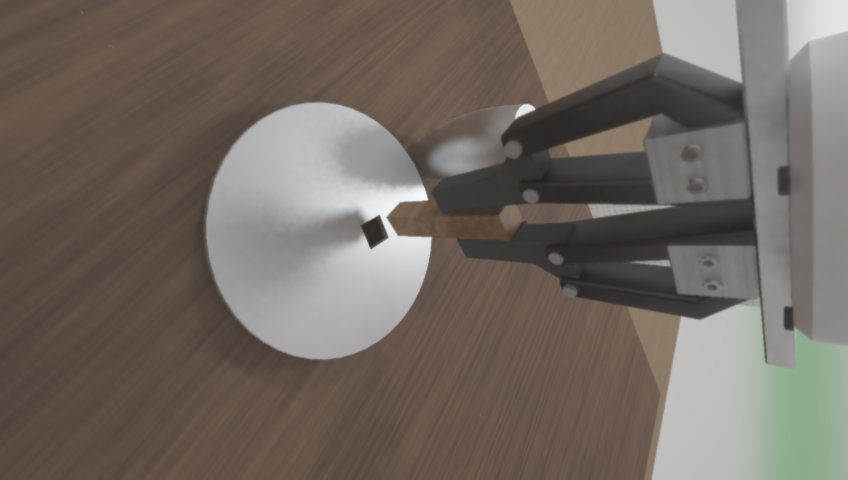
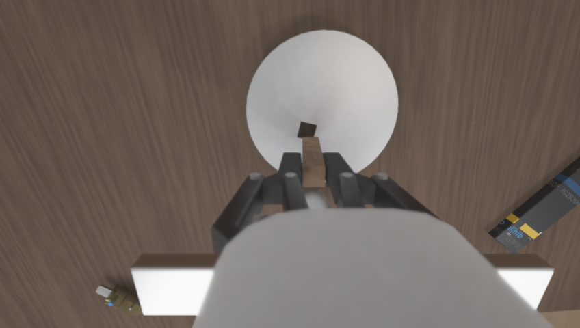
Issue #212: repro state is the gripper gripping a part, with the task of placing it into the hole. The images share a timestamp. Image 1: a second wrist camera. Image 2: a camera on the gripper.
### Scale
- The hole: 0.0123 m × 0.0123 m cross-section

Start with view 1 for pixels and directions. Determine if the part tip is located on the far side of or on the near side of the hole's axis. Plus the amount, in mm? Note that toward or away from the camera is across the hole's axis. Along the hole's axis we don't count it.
Far side, 3.9 mm
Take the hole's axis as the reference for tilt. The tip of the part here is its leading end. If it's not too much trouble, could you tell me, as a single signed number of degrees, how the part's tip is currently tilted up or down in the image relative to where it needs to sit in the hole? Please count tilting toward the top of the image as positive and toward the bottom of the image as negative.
+2°
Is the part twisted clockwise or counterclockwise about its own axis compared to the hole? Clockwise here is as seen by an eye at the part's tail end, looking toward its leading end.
Counterclockwise
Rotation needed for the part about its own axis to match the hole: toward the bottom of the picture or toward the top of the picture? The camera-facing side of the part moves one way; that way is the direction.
Up
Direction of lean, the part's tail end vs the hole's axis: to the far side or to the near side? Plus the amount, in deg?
Far side, 1 degree
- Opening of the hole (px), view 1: x=375, y=231
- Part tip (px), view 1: x=398, y=218
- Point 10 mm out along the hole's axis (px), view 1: x=389, y=231
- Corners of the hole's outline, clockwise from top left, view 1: x=360, y=225, x=379, y=214, x=389, y=237, x=370, y=249
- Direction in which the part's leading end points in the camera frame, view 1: [-0.73, -0.03, 0.69]
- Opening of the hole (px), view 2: x=307, y=131
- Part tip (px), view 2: x=310, y=144
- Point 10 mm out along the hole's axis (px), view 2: x=307, y=134
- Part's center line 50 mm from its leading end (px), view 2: x=313, y=172
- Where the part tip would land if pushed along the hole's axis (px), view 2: x=309, y=139
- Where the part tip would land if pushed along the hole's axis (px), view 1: x=381, y=219
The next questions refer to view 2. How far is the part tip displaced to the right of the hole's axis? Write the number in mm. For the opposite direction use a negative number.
0.5
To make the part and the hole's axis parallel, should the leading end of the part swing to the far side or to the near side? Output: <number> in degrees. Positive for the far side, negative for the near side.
-1
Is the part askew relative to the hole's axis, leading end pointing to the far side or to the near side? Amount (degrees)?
Far side, 1 degree
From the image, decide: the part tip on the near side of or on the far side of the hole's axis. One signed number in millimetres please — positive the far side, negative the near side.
6.6
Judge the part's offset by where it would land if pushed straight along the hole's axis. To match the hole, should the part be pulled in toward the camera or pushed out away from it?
Pulled in
